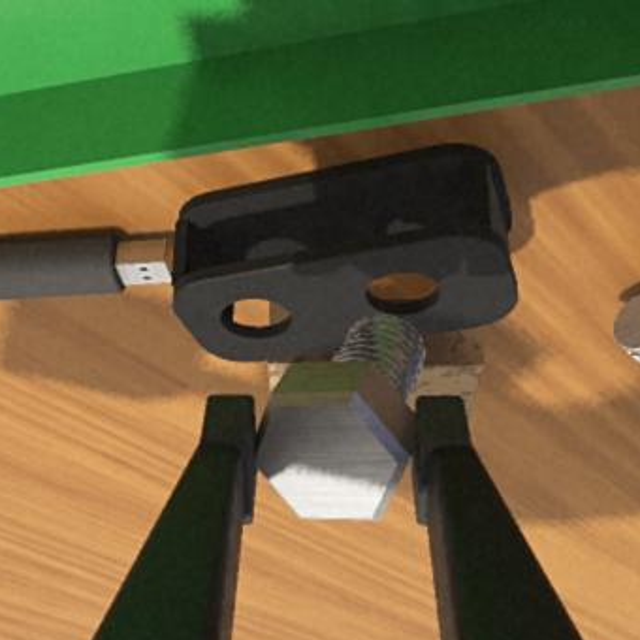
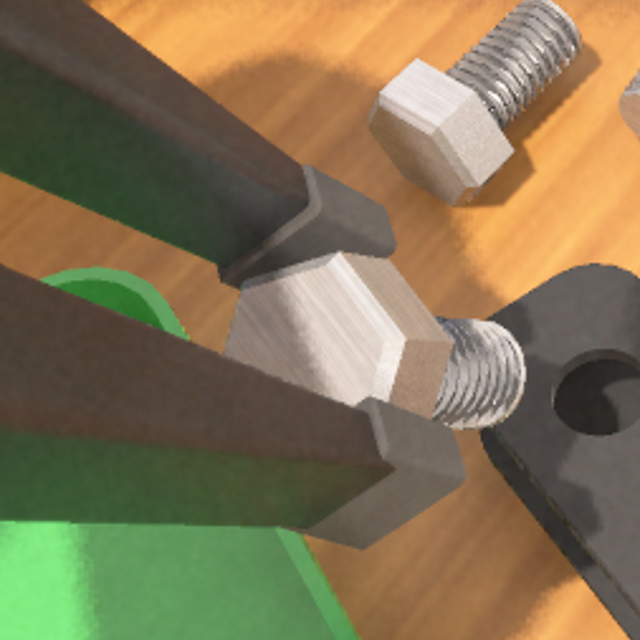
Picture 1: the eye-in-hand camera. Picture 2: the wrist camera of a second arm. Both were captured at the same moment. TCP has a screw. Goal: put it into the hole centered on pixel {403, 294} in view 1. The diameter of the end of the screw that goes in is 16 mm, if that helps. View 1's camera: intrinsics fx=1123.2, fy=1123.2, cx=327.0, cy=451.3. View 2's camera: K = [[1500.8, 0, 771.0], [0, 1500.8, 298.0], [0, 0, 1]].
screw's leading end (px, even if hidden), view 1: (386, 348)
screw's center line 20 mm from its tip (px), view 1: (358, 399)
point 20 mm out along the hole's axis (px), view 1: (405, 375)
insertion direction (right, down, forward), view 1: [0.00, -0.90, 0.43]
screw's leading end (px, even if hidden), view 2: (481, 375)
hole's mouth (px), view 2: (601, 391)
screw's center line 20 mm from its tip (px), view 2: (400, 371)
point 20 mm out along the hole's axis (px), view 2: (588, 326)
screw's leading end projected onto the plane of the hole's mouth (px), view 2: (506, 451)
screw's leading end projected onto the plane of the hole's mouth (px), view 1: (384, 246)

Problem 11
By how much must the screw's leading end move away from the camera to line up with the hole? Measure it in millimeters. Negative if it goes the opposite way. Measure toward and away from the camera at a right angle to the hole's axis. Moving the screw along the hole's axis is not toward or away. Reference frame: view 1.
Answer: 17.7

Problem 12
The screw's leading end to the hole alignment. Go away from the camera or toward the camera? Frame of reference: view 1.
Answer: away

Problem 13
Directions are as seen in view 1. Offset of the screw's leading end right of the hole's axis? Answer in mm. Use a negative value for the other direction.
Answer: -3.7

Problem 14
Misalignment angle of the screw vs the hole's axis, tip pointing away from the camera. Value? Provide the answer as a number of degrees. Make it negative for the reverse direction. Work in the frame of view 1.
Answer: 32

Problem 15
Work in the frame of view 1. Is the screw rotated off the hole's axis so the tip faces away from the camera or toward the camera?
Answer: away

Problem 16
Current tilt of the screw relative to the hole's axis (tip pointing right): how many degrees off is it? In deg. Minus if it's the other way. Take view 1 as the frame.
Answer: 15

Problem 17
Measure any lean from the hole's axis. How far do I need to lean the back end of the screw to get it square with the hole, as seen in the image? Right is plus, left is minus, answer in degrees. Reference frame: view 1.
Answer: 15°

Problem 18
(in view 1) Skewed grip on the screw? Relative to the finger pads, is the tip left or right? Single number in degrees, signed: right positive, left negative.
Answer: 17
